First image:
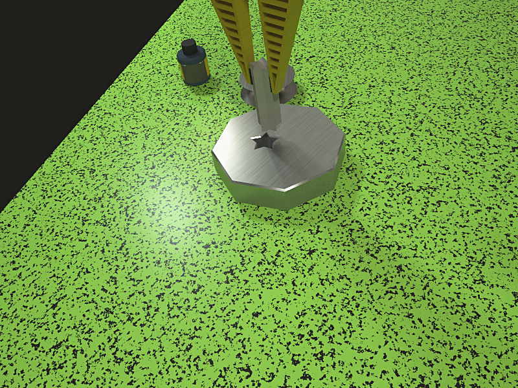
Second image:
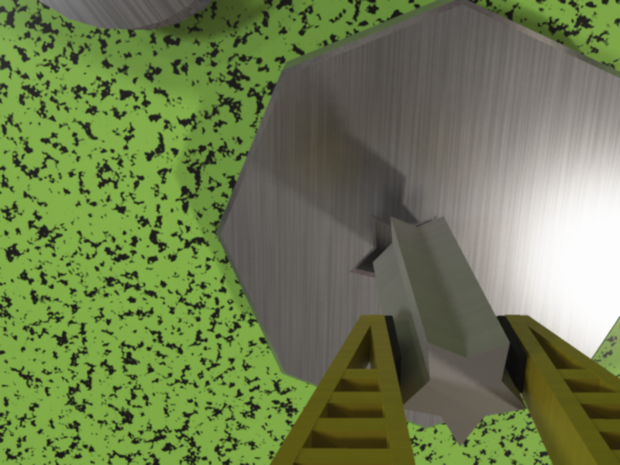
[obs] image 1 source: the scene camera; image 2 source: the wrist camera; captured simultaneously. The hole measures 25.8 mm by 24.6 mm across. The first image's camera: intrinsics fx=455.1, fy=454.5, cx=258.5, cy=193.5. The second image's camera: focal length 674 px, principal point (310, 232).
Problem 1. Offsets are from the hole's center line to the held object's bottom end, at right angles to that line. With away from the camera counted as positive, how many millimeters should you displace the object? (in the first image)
-4.2 mm

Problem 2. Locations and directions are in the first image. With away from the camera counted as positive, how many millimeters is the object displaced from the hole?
4.2 mm

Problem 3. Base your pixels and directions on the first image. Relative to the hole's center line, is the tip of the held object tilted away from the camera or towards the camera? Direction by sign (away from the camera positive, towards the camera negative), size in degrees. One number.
+1

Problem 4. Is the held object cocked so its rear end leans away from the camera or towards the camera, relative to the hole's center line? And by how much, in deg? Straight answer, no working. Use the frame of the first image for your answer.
1 degree towards

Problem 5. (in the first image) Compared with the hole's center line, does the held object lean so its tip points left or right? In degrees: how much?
1 degree right
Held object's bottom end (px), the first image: (269, 125)
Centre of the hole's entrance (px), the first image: (264, 140)
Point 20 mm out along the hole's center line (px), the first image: (262, 123)
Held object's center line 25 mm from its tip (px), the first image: (267, 103)
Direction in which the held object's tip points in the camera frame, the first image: [0.12, 0.67, 0.73]
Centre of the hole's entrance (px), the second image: (401, 257)
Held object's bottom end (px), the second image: (415, 249)
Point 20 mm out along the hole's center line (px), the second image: (409, 285)
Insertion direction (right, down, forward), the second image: [0.02, -0.33, 0.94]
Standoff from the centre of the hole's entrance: 14.1 mm
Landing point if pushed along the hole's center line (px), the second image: (408, 232)
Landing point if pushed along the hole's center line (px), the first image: (271, 136)

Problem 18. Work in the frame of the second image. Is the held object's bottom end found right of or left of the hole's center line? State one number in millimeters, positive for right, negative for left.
+4.2
